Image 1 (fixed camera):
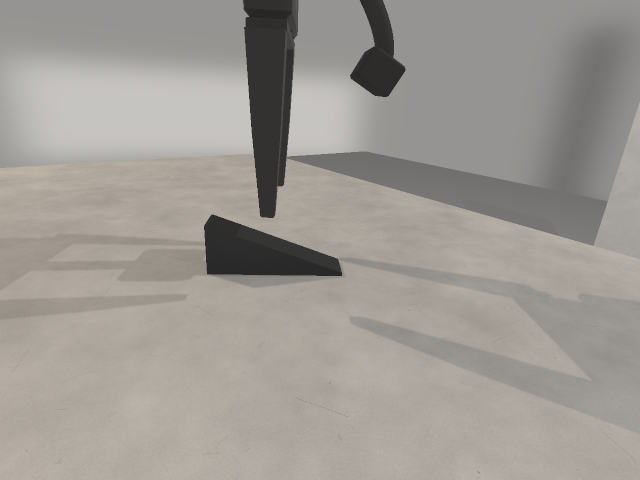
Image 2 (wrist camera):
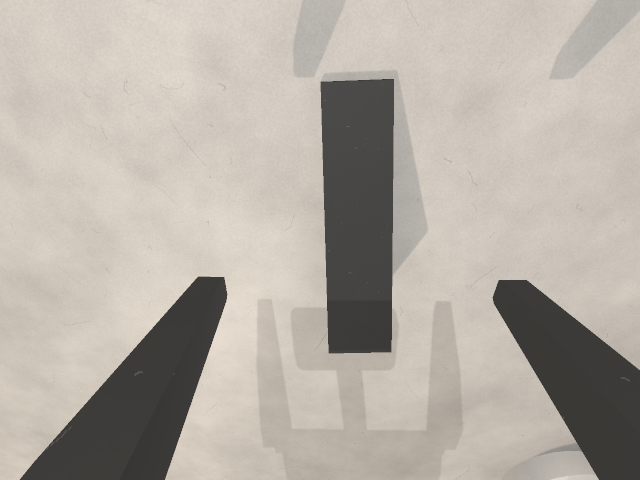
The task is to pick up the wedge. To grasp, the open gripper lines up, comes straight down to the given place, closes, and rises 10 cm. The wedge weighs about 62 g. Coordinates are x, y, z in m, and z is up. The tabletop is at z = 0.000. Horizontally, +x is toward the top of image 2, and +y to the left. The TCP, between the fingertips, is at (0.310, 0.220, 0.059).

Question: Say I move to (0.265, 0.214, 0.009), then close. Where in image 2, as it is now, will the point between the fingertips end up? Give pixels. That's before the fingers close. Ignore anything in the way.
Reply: (356, 294)

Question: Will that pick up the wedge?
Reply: Yes

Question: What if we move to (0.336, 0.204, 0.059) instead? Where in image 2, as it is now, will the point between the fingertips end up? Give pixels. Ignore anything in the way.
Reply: (421, 215)

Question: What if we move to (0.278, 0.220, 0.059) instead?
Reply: (353, 354)

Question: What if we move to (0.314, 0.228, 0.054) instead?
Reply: (334, 267)

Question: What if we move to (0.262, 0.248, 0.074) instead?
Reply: (277, 416)
